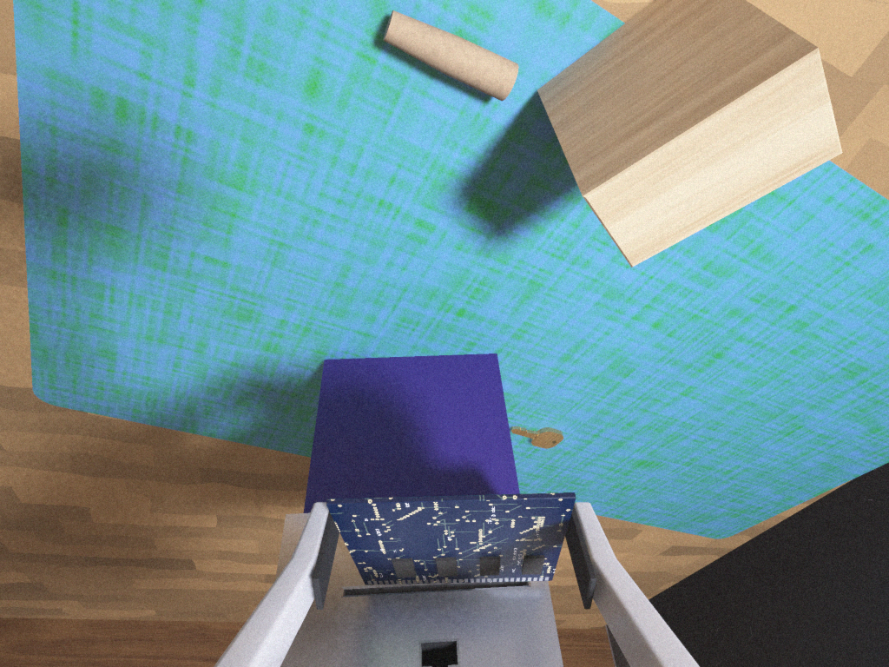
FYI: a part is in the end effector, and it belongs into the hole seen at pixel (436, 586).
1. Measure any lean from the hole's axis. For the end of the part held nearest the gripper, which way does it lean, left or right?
left
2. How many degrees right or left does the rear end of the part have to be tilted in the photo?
3° right.
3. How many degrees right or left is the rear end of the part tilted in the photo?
3° left.
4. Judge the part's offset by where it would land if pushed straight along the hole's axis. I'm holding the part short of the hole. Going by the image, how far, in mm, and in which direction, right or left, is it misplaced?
7.5 mm, right
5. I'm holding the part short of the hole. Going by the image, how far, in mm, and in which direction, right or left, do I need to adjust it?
7.5 mm, left
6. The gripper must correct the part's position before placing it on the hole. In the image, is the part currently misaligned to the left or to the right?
To the right
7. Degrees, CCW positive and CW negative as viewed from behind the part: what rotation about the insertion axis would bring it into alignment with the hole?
3°
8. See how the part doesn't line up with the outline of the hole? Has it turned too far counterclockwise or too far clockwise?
clockwise
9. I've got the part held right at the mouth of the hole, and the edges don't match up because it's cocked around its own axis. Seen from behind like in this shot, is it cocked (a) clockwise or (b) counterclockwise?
a
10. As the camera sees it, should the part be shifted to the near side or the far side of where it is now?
the near side
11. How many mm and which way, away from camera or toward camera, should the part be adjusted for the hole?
1.2 mm toward the camera.
